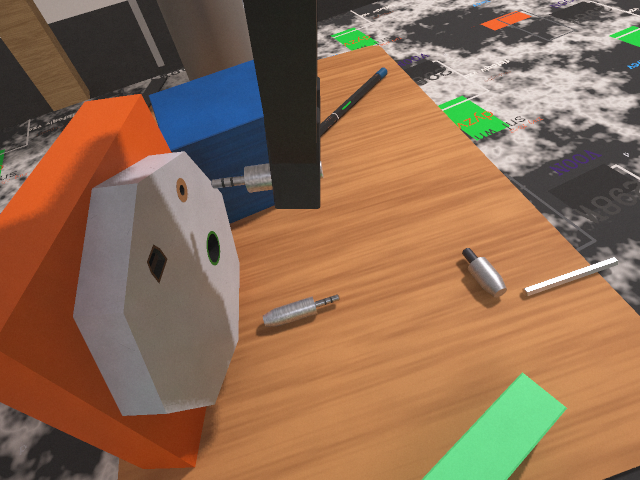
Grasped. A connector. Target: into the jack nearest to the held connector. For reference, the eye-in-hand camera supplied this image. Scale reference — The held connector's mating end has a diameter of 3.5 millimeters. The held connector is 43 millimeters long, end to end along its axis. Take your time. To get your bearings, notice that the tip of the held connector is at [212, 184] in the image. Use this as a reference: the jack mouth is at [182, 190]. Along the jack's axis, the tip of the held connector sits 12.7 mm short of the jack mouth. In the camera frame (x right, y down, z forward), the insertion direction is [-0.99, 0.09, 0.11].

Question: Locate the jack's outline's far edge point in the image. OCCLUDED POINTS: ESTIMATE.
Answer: [184, 189]
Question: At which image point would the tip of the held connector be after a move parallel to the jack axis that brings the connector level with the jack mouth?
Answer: [180, 187]
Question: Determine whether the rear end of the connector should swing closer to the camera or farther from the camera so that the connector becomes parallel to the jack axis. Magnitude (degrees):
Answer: closer, 2 degrees
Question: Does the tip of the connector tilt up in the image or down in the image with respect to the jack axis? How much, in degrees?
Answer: down, 1 degree
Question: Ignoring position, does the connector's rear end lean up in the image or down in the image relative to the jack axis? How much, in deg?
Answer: up, 1 degree
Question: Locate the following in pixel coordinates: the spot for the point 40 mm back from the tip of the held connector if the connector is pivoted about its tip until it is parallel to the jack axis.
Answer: [315, 172]
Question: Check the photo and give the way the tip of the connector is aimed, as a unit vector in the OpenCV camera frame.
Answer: [-0.99, 0.12, 0.08]
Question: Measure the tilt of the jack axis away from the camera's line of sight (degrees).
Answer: 65 degrees
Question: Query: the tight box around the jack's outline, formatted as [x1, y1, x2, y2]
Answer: [179, 184, 184, 195]
